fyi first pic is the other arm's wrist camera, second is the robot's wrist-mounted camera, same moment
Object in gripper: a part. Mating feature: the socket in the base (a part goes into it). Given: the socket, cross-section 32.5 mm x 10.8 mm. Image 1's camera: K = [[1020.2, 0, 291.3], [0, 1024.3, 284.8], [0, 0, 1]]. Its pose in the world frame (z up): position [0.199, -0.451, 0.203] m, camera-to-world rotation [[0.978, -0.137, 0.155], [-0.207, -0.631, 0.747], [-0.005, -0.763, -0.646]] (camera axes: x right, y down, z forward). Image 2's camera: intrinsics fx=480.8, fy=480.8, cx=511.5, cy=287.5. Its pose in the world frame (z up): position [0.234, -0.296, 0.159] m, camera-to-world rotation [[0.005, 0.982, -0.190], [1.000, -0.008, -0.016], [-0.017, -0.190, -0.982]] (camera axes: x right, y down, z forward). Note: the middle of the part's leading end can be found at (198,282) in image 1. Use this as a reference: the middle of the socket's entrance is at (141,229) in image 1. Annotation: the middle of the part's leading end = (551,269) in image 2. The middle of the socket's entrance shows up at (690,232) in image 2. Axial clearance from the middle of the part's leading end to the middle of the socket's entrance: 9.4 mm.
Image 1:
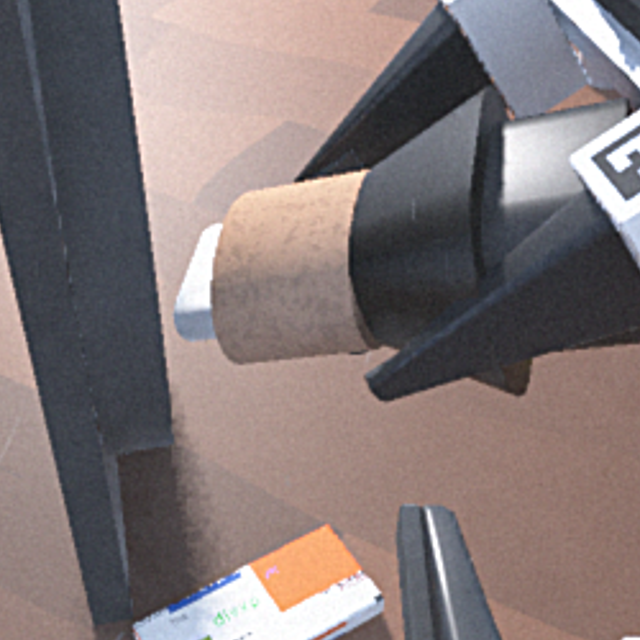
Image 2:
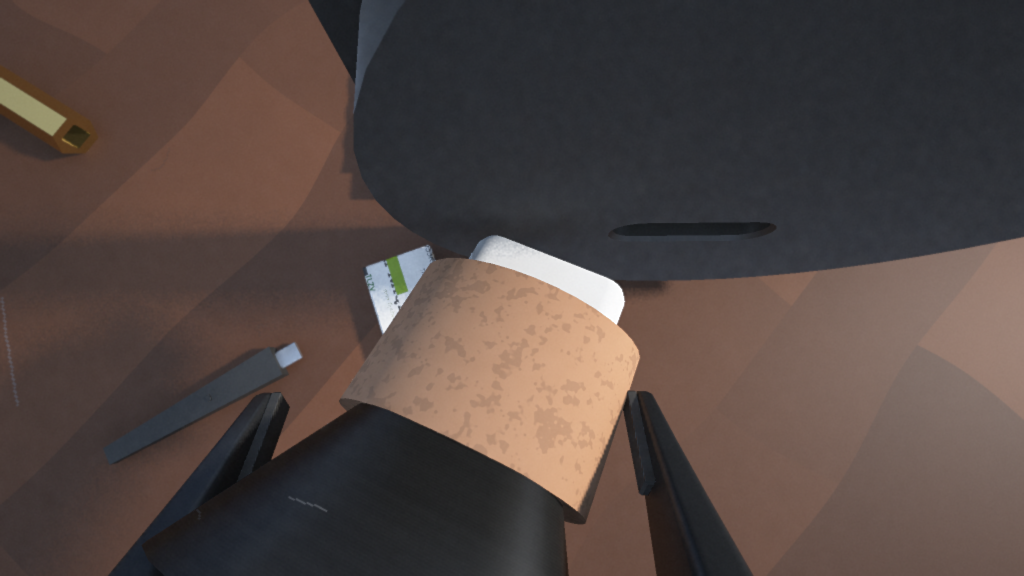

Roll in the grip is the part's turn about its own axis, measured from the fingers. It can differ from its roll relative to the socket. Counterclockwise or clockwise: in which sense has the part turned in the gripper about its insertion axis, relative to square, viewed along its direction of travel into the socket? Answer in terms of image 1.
Clockwise

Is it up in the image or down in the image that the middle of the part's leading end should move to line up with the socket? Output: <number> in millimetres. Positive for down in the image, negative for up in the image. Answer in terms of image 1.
-13.1

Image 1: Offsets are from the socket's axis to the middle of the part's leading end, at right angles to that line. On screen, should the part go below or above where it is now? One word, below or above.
above

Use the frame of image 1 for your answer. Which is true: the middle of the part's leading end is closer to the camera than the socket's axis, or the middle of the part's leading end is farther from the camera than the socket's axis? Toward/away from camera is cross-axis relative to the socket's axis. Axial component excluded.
closer

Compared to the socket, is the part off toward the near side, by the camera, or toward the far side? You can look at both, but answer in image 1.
Toward the near side, 27.8 mm.

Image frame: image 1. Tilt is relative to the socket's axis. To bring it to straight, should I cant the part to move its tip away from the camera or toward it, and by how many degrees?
Tip toward the camera, 32°

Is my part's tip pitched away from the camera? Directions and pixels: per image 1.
Yes.

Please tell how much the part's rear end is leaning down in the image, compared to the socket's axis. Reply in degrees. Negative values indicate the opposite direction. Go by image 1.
-1
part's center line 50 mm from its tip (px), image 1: (431,248)
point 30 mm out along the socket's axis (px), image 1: (269,212)
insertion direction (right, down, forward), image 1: [-0.98, 0.14, -0.16]
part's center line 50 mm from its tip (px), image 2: (422,531)
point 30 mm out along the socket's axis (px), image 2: (701,377)
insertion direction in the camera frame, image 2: [0.00, -0.98, 0.19]
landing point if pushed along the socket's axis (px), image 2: (550,223)
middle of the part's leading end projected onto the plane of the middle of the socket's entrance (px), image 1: (152,289)
